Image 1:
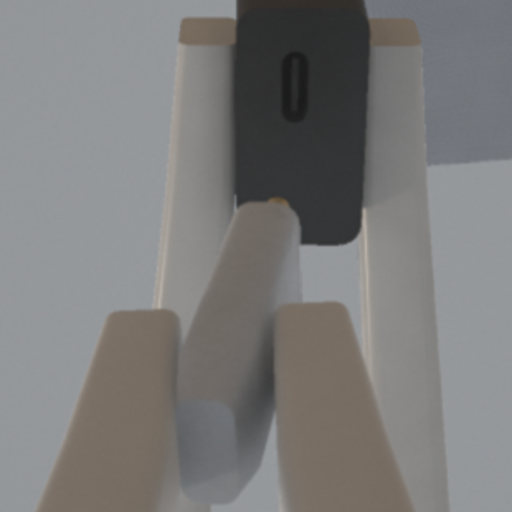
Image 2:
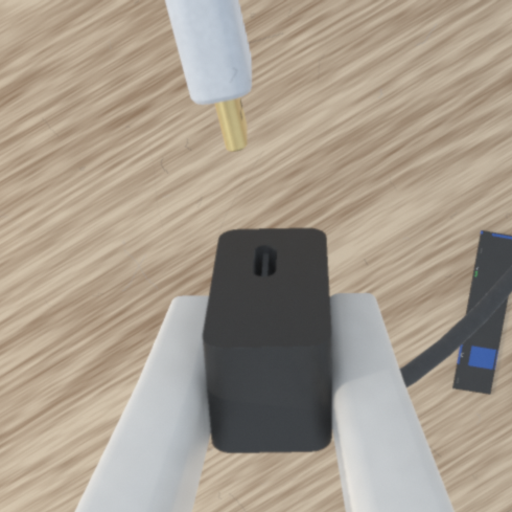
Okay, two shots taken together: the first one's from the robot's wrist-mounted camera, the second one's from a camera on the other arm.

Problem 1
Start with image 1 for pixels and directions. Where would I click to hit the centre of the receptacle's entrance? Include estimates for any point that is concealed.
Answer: (295, 87)
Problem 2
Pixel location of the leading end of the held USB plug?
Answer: (279, 231)
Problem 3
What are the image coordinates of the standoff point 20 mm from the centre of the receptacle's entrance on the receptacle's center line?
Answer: (300, 159)
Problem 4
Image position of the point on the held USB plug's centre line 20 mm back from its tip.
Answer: (247, 327)
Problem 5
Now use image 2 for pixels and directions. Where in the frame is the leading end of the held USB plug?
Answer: (237, 138)
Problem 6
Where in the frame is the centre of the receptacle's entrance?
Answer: (265, 260)
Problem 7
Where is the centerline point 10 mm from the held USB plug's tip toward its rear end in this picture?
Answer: (217, 56)
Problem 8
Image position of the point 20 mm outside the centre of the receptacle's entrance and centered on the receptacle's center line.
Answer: (258, 120)
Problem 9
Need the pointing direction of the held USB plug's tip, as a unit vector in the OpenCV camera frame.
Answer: [0.19, 0.84, 0.50]
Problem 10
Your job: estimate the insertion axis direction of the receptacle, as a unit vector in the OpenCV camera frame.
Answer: [0.02, 0.86, 0.50]
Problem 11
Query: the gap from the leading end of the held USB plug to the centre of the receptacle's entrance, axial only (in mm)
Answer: 21 mm
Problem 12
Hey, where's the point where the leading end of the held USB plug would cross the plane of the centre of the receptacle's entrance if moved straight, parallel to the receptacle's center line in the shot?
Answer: (246, 291)
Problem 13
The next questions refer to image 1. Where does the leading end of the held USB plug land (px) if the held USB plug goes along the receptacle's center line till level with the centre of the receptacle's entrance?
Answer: (275, 150)
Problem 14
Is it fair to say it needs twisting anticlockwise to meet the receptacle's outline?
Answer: No
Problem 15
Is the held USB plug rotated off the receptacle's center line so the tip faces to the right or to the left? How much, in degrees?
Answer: Right, 9.8°
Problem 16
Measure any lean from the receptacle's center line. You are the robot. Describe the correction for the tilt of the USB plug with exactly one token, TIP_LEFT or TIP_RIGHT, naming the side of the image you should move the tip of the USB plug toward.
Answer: TIP_LEFT
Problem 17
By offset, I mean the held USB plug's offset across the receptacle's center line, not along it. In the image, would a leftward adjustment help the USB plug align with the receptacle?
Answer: No
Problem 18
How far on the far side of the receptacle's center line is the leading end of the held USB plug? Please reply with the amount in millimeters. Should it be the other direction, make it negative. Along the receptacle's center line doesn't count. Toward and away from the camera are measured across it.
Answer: 8
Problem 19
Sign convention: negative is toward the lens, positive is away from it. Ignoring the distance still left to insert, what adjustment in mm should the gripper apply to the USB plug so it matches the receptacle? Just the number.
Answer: -8
